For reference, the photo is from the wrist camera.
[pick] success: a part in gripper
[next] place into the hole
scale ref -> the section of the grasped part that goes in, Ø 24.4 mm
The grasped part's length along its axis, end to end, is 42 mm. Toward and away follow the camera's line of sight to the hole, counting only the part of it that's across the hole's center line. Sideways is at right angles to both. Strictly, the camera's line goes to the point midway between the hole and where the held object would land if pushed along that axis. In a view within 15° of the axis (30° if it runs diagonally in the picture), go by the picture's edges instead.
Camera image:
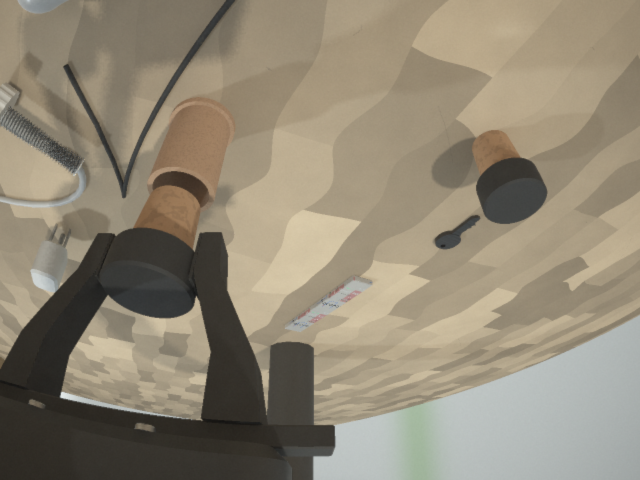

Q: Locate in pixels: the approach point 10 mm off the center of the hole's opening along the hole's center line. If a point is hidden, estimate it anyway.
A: [175, 210]
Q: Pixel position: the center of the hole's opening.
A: [180, 192]
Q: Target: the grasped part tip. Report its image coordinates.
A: [174, 206]
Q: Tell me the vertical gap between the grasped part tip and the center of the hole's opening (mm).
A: 8.3 mm
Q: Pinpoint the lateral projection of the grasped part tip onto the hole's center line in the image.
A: [176, 207]
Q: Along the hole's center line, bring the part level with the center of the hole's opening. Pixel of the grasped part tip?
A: [178, 191]
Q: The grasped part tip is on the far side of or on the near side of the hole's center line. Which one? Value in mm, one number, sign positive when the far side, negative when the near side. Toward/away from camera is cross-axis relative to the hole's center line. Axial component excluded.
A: -0.2
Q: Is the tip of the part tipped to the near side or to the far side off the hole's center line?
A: Far side
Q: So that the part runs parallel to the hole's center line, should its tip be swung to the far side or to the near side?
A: Near side
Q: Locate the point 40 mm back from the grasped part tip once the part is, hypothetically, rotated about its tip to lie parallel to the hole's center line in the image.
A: [151, 296]
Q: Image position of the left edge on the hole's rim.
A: [152, 183]
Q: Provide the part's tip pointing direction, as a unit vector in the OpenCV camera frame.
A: [-0.02, -0.75, 0.66]
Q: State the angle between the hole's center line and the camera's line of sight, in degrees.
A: 50.9°
